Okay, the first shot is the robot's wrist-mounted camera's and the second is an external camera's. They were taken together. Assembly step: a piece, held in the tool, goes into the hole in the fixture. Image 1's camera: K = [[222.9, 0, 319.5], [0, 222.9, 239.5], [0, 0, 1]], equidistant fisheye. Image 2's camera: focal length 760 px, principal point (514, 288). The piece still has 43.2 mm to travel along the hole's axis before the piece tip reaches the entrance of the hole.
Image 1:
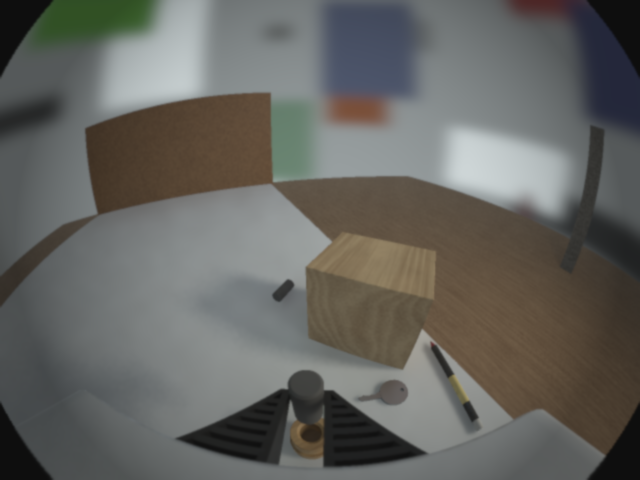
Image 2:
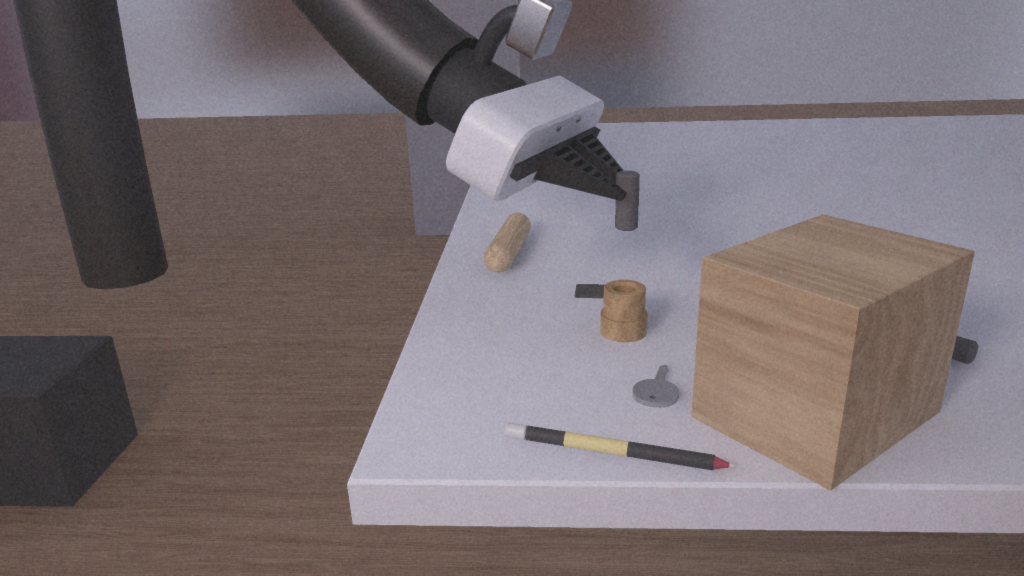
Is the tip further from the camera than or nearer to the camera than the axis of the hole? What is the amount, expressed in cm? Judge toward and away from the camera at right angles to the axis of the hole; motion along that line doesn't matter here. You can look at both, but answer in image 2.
0.0 cm
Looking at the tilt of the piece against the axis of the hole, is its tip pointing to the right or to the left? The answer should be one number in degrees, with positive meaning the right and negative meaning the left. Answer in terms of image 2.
0
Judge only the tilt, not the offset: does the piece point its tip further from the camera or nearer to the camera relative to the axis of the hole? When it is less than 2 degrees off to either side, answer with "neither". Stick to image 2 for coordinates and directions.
neither
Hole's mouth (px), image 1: (310, 432)
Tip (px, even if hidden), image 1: (308, 413)
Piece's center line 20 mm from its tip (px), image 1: (307, 399)
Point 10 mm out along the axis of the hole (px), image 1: (310, 428)
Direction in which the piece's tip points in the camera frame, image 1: [-0.01, 0.91, 0.43]
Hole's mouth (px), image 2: (624, 287)
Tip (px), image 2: (626, 228)
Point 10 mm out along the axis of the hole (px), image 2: (625, 273)
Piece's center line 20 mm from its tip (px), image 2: (627, 199)
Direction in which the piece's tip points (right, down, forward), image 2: [0.03, 0.92, 0.39]
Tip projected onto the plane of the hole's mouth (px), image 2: (624, 287)
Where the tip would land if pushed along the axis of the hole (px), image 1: (310, 432)
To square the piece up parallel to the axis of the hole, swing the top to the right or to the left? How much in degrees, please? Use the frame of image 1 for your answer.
0 degrees
